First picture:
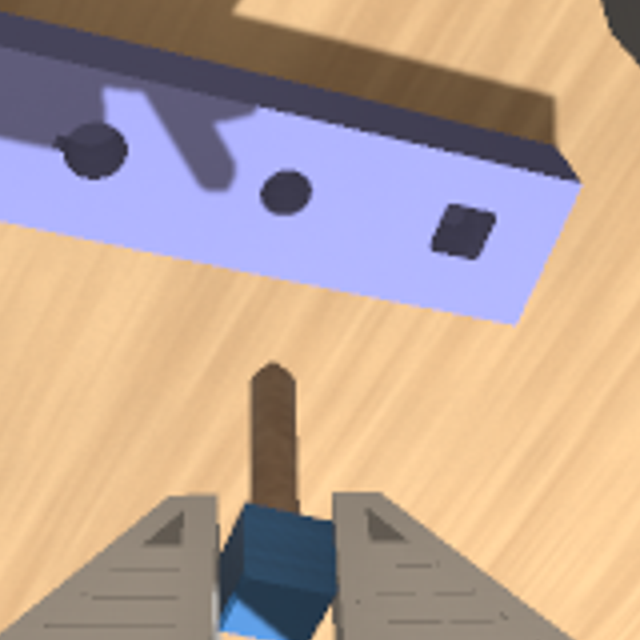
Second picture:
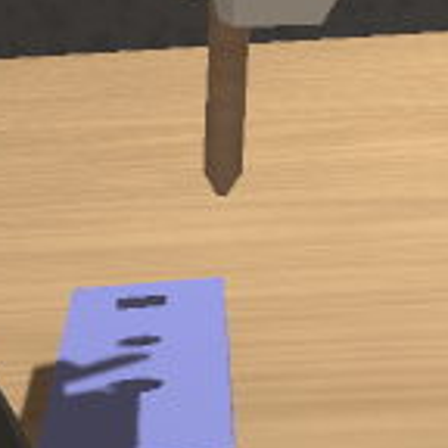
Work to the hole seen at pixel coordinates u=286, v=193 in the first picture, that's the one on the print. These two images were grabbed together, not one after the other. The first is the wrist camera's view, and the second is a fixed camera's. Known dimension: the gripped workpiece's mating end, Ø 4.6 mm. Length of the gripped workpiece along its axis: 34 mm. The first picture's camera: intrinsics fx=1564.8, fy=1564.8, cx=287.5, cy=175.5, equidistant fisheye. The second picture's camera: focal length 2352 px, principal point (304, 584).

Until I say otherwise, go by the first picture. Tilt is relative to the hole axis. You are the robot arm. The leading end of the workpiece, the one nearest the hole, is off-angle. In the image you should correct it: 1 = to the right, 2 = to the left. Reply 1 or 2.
2
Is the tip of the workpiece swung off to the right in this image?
Yes.
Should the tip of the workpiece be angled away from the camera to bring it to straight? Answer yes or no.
yes
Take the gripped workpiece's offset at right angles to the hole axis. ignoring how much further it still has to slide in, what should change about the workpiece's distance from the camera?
make it closer
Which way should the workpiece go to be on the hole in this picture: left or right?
right
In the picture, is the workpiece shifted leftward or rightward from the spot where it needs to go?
It's shifted leftward.
